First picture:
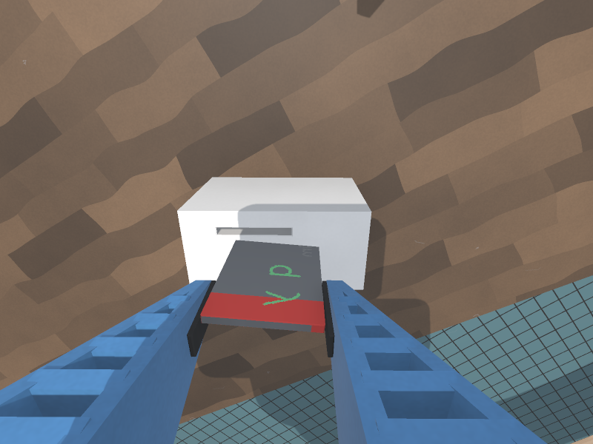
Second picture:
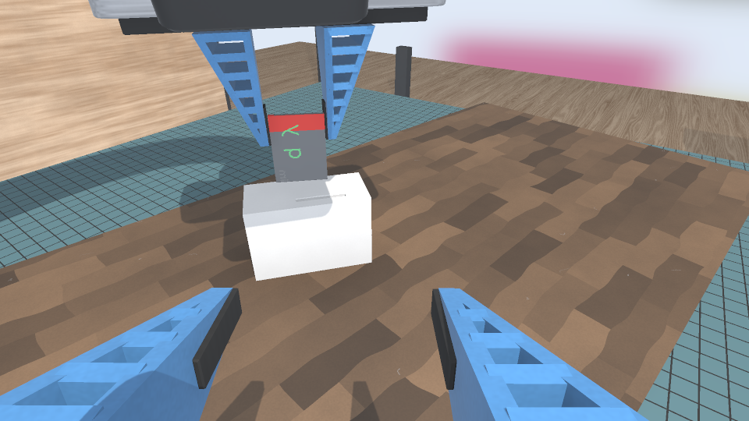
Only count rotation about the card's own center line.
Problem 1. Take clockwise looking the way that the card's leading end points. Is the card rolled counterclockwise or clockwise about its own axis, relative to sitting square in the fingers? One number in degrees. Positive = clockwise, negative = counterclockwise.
5
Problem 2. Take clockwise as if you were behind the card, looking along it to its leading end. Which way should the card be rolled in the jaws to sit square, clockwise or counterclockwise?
counterclockwise
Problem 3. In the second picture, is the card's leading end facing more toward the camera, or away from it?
away
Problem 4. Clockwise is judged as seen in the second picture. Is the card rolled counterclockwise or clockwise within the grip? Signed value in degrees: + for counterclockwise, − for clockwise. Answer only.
-5
